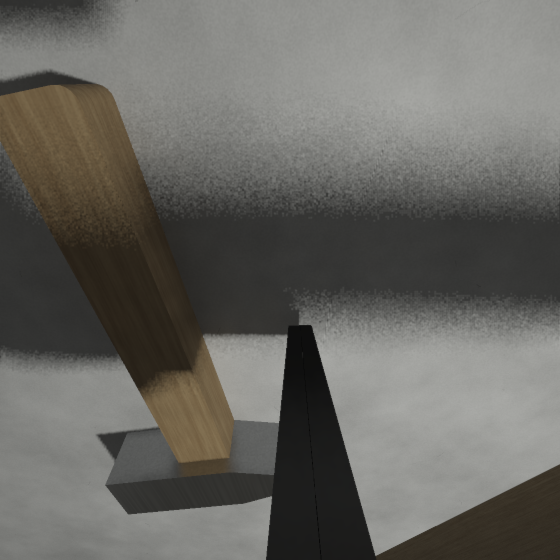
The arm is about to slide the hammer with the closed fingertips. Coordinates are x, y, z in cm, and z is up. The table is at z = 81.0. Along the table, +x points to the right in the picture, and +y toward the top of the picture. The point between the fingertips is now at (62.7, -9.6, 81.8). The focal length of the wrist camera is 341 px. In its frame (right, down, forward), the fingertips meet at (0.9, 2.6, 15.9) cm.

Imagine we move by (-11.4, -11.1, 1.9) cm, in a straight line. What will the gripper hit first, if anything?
The hammer
